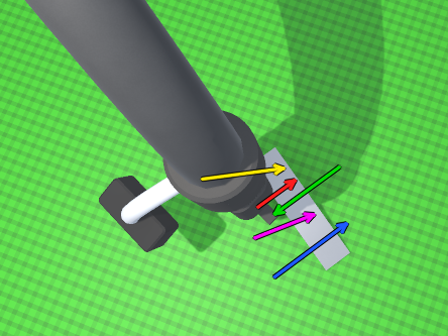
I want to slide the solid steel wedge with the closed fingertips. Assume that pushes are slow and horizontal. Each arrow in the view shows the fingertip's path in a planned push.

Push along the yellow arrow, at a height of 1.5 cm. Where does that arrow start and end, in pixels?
From (202, 179) to (283, 168)

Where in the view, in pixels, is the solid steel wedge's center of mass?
(291, 195)

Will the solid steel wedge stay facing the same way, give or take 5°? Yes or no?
No
